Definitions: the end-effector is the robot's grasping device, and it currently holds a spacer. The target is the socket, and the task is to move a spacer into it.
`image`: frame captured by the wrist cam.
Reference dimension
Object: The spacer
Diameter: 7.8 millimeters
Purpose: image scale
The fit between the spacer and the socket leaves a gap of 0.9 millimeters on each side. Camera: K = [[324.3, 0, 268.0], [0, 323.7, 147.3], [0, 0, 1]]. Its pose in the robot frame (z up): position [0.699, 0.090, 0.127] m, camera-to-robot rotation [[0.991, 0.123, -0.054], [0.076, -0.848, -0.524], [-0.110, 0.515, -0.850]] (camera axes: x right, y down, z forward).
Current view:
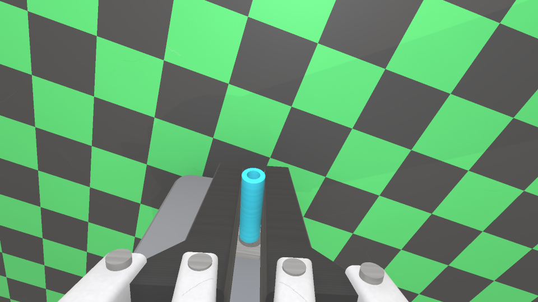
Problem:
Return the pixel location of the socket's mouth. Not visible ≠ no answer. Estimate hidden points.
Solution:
[250, 237]

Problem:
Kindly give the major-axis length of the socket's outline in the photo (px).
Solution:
25 px

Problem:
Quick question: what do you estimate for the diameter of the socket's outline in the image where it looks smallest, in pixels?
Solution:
19 px

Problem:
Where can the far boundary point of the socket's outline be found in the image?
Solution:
[251, 228]

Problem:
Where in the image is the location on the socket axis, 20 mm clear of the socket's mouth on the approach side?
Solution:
[254, 198]

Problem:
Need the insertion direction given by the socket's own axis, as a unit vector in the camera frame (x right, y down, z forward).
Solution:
[-0.10, 0.84, 0.53]

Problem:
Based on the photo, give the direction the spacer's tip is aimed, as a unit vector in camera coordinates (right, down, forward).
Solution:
[-0.08, 0.82, 0.57]

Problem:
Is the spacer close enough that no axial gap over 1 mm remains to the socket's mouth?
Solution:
No

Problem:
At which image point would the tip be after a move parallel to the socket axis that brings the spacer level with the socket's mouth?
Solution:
[248, 241]

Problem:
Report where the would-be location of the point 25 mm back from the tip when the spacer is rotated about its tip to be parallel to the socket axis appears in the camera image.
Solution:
[254, 182]

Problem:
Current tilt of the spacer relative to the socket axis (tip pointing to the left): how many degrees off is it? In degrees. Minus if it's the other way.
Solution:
-1

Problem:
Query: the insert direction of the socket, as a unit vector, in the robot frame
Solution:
[-0.03, -1.00, 0.00]

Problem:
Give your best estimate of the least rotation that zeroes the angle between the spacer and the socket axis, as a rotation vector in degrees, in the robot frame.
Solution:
[-3, 0, -1]

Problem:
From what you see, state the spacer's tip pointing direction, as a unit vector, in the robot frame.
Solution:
[-0.01, -1.00, -0.06]

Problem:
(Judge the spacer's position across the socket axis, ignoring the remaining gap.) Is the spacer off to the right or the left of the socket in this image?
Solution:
The left

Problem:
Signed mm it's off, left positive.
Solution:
1 mm

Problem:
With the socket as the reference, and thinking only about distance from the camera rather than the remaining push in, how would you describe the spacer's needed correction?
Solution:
Further from the camera

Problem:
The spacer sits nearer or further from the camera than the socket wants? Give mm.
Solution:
Nearer, 2 mm.

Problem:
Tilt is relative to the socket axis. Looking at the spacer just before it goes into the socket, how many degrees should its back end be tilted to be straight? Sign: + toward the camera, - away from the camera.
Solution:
-3°

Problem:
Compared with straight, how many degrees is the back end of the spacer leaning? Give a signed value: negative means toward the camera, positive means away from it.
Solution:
-3°
